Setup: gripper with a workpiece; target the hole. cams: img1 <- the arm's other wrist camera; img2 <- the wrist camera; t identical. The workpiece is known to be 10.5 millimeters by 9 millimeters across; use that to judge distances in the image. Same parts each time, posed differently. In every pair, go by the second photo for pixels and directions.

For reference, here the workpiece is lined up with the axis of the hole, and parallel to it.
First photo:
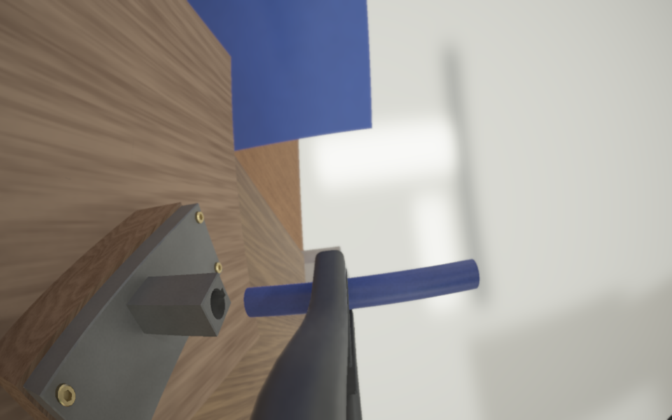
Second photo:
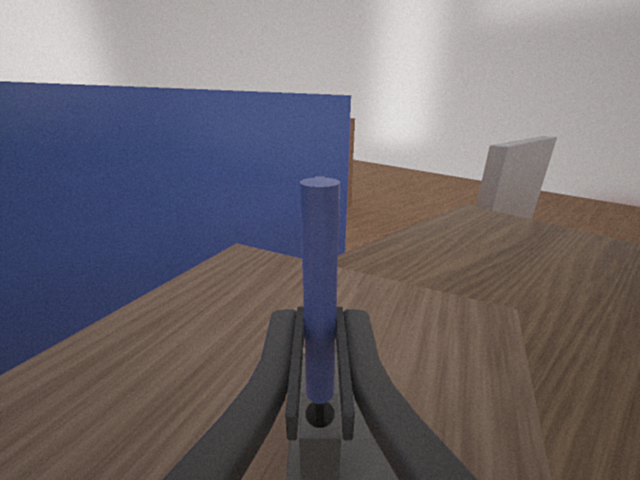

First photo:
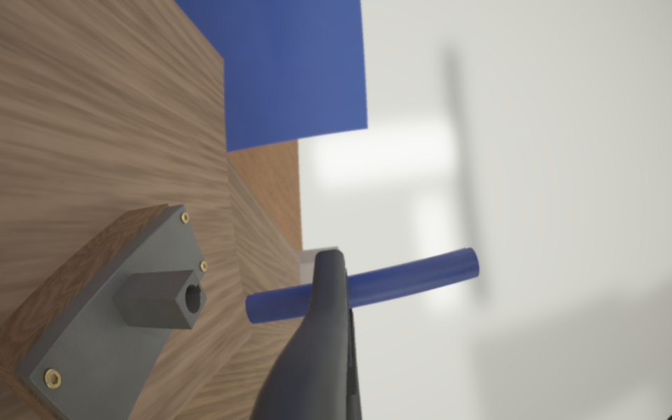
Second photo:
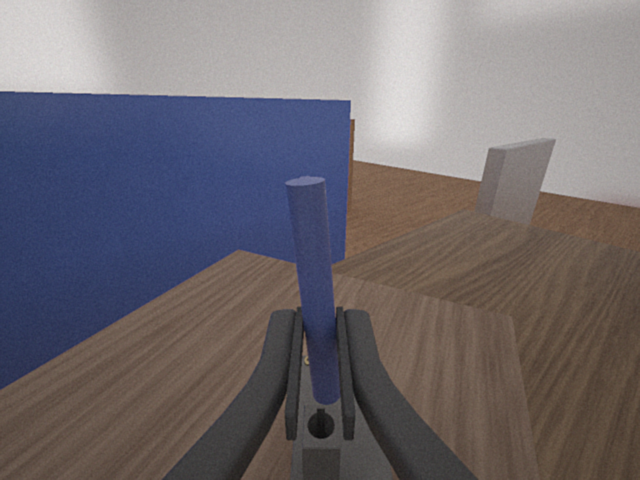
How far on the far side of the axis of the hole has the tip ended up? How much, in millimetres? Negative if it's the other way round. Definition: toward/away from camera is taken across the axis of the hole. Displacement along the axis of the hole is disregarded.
-4
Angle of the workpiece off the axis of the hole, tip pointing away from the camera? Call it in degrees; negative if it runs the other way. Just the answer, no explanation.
-2

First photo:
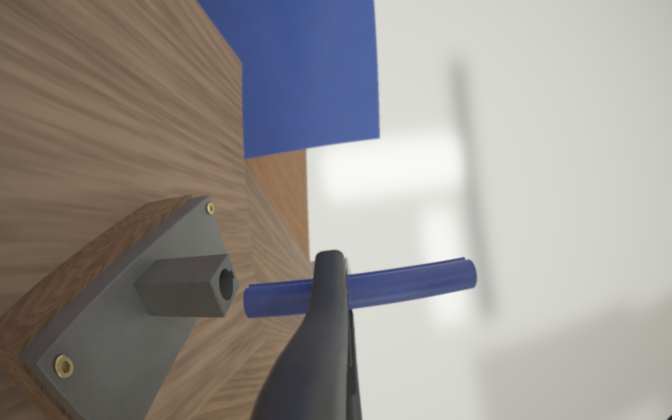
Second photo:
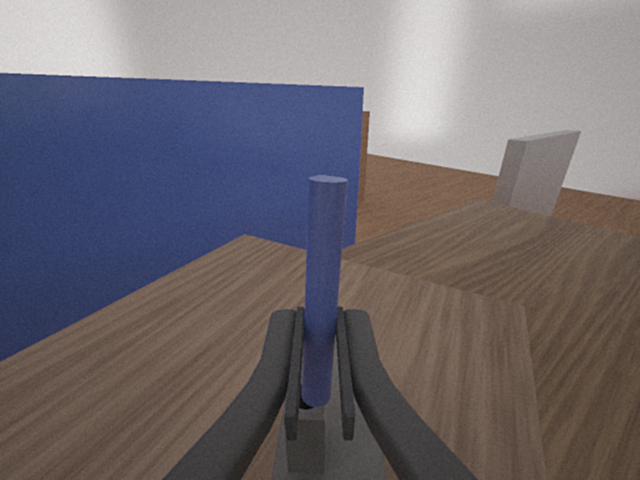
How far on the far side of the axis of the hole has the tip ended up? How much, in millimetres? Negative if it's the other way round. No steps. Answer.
-5
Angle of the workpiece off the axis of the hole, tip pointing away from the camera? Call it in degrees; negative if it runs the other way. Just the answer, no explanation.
-5
